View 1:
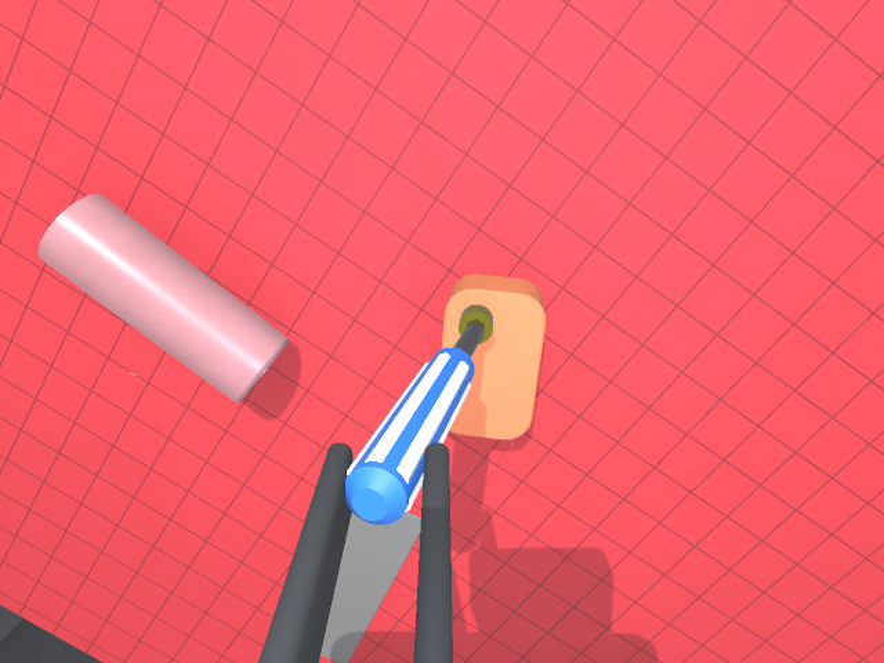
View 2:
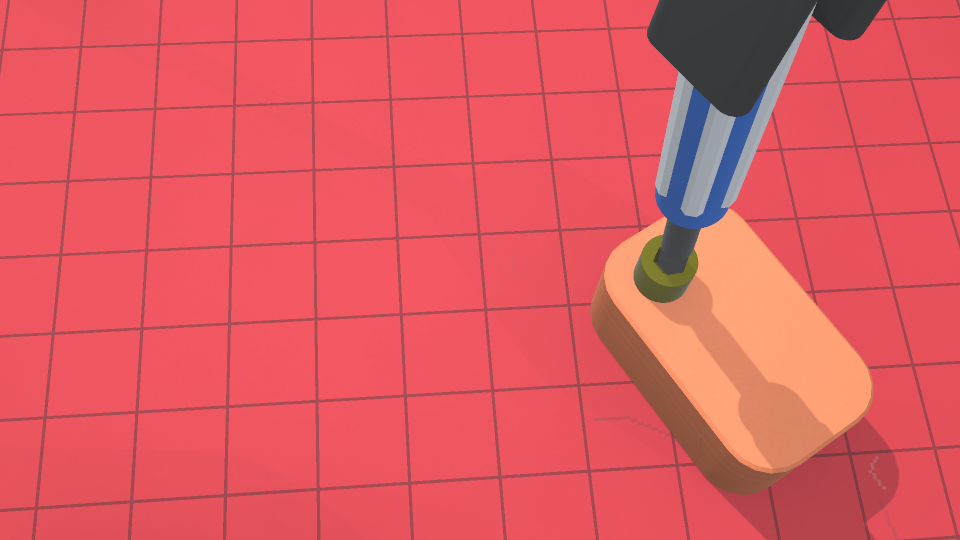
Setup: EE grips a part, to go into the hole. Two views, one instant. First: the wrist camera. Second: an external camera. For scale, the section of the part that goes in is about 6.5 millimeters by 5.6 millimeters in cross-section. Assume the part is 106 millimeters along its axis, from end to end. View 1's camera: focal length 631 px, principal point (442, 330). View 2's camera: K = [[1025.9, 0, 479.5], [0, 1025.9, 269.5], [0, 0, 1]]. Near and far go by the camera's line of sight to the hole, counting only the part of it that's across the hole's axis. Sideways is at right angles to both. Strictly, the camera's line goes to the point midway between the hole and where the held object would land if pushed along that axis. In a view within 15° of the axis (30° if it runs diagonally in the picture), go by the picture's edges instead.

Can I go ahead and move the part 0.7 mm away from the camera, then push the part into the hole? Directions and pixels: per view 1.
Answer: Not yet. That move goes the wrong way. Swing the part's back end 8 deg right, pivoting on its leading end. Turn it 5 deg clockwise, as seen from its back end. Move the part 0.7 mm towards the camera. Then guide it straight in.
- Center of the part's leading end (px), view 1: (475, 330)
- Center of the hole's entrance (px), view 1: (475, 328)
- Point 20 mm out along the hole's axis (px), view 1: (472, 349)
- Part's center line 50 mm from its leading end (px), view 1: (440, 388)
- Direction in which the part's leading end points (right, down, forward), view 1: [0.24, -0.32, 0.92]
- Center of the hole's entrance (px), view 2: (669, 260)
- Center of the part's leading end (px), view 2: (672, 261)
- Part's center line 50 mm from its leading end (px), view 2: (704, 156)
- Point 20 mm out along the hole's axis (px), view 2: (692, 216)
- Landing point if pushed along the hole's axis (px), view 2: (671, 262)
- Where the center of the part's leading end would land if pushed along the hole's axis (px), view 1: (475, 330)
